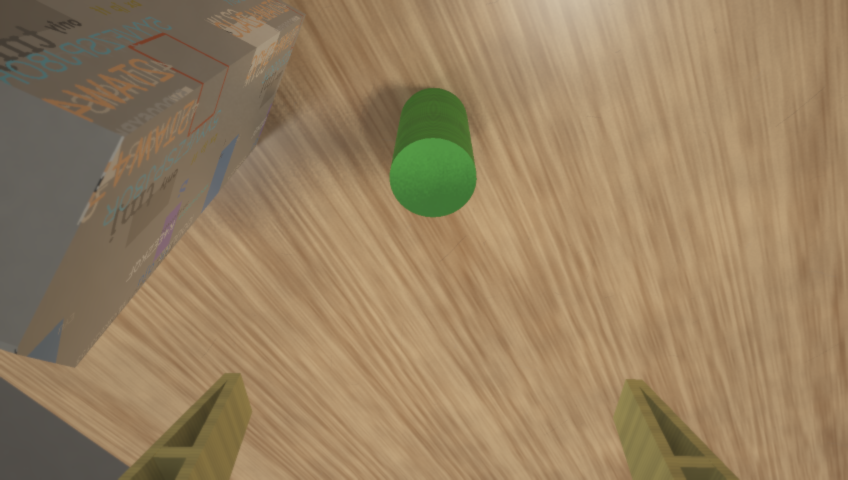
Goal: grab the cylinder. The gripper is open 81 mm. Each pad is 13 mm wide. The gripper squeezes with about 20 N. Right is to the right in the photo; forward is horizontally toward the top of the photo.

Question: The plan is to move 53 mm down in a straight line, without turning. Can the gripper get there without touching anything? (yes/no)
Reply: yes
